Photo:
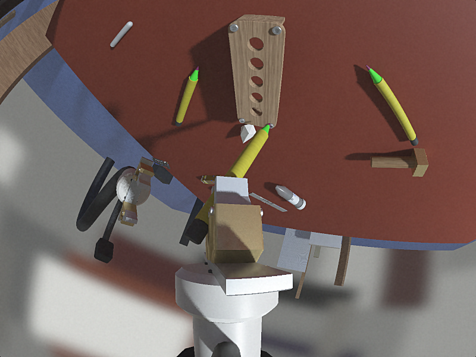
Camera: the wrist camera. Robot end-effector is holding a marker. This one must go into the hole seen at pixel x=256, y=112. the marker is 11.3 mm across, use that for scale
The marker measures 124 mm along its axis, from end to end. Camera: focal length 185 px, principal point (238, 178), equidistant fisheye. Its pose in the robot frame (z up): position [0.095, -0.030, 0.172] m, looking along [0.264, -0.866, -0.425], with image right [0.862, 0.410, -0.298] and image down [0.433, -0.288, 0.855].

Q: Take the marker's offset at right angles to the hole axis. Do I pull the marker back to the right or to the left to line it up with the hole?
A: left
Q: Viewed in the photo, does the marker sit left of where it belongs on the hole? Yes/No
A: No
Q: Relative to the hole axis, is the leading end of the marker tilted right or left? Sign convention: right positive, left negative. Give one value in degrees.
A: +11
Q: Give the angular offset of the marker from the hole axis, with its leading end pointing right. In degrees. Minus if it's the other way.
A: +11
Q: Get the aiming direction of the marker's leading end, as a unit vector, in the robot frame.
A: [0.23, -0.08, -0.97]
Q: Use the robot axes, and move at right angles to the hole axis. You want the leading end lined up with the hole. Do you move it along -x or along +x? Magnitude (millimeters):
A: -x, 14.3 mm
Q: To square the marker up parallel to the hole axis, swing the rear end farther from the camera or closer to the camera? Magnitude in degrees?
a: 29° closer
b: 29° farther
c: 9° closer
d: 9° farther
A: d
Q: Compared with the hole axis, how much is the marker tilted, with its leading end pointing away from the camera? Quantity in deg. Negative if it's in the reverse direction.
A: +9
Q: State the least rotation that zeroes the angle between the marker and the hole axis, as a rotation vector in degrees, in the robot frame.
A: [5, 13, 0]
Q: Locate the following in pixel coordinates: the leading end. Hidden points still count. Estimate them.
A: (269, 123)
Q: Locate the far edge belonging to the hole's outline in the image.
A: (255, 116)
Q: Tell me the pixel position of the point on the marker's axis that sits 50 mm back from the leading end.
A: (247, 156)
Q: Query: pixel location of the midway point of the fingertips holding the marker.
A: (227, 184)
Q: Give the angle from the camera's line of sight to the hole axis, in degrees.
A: 44°
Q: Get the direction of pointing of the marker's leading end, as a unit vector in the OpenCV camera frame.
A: [0.46, -0.71, 0.54]
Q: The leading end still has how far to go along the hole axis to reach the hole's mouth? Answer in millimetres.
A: 12.4 mm
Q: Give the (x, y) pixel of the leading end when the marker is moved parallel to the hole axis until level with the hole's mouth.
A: (272, 115)
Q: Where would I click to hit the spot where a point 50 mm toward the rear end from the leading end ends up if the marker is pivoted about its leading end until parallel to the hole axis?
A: (256, 167)
